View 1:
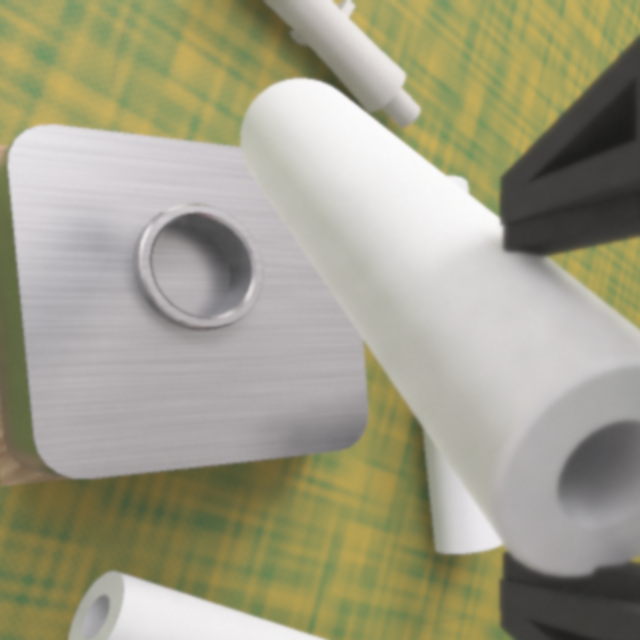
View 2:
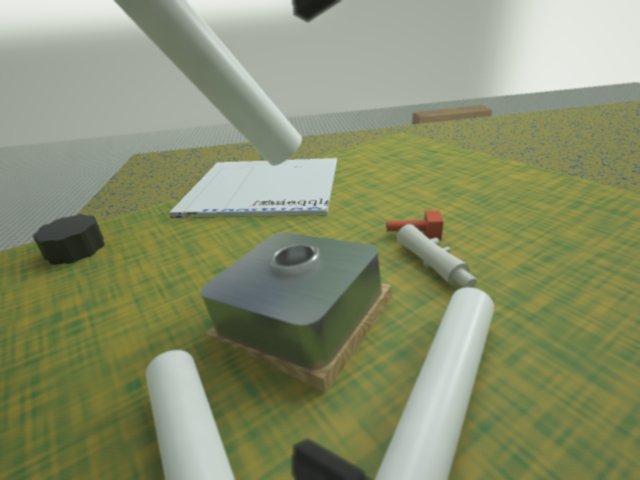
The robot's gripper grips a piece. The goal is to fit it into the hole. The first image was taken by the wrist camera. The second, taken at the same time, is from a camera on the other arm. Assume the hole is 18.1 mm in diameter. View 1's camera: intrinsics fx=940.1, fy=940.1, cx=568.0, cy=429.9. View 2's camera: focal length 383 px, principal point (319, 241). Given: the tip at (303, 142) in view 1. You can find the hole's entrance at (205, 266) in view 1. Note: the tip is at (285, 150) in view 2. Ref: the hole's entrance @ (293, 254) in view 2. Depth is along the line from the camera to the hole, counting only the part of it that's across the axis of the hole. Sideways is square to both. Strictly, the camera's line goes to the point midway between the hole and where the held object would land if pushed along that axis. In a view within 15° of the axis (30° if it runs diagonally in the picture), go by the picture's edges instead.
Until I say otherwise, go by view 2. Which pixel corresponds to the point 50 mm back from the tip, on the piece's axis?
(194, 48)
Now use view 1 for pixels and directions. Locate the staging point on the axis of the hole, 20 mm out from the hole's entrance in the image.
(252, 250)
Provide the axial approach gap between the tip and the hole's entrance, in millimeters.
44.3 mm
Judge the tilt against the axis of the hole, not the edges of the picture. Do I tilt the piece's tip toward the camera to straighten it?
Yes.
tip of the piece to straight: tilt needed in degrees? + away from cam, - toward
-25°
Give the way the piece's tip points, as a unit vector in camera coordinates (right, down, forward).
[-0.44, -0.47, 0.76]
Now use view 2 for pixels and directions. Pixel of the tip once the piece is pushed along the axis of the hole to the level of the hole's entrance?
(304, 241)
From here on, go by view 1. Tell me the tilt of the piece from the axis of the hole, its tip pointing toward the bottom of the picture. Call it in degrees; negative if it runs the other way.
-19
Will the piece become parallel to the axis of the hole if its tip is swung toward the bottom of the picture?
Yes
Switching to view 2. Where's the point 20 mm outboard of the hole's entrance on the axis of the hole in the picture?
(284, 214)
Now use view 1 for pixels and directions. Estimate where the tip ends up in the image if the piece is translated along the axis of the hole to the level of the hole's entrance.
(188, 199)
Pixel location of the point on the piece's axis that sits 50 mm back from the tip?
(413, 260)
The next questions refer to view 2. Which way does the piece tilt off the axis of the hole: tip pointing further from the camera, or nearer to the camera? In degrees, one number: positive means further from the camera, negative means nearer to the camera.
13
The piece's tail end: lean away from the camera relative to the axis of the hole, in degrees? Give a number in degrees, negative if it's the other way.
-13
